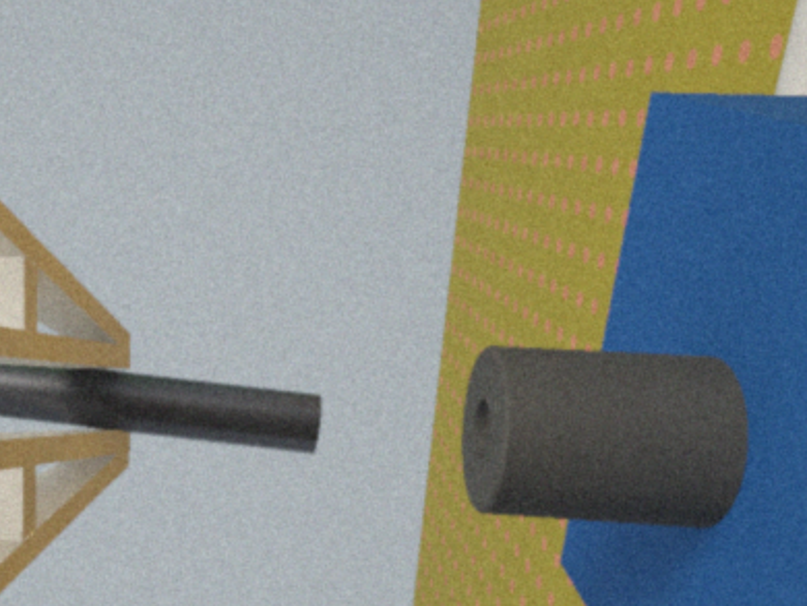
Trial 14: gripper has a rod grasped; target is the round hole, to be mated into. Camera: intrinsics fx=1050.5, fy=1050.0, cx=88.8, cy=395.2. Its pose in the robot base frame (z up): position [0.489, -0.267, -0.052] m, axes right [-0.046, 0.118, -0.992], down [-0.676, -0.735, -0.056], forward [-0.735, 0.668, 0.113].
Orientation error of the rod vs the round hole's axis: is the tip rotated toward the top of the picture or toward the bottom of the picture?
down
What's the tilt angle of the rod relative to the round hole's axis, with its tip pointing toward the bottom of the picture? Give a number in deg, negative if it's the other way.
3
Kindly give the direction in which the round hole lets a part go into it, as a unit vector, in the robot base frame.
[0.00, 0.00, -1.00]
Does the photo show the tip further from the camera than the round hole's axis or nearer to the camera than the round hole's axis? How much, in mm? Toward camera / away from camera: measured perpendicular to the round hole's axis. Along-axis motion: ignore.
nearer, 9.4 mm
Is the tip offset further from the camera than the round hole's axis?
no
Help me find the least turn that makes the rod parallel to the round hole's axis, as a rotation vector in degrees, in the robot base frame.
[1, -4, 0]
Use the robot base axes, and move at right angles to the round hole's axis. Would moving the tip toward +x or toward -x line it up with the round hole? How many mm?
-x, 6.7 mm
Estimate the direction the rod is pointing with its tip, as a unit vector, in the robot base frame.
[-0.06, -0.02, -1.00]
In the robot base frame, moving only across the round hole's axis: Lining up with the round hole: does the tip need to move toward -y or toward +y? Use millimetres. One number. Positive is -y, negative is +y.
-6.6
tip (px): (316, 424)
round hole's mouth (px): (481, 429)
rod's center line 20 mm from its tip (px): (137, 403)
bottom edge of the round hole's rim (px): (479, 460)
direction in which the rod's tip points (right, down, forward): [0.99, 0.12, -0.08]
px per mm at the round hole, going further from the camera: 2.2
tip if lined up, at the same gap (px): (308, 419)
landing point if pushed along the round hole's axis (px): (503, 435)
